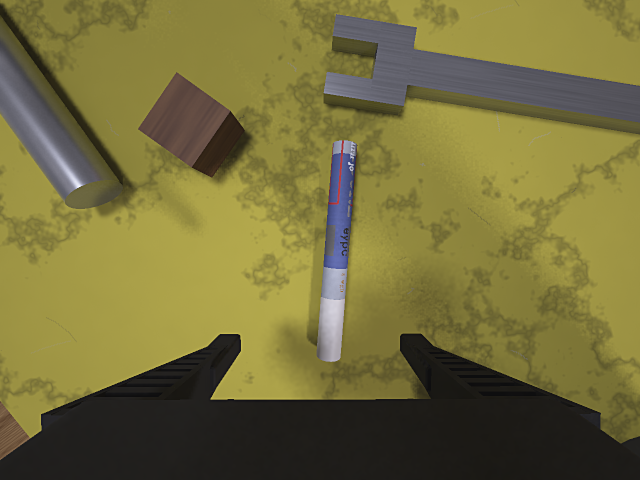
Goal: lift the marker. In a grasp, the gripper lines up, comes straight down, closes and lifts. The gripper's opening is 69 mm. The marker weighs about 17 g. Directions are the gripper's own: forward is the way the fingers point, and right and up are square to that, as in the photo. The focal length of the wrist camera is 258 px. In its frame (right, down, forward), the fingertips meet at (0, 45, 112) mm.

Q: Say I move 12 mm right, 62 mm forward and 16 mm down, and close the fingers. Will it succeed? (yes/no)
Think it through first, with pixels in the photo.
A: Open fingertips: (286, 326) and (388, 326)
Their height above the table: 6 mm
Way in: clear.
The fingers overlap it by 10 mm from their tips.
Width at the pads: 15 mm
Once gripped, the pads press on it head-on.
Weight: about 17 g
Center of mass: (336, 252), 51 mm horizontally from the middle of where it's gripped
The pads can hold that.
Answer: yes
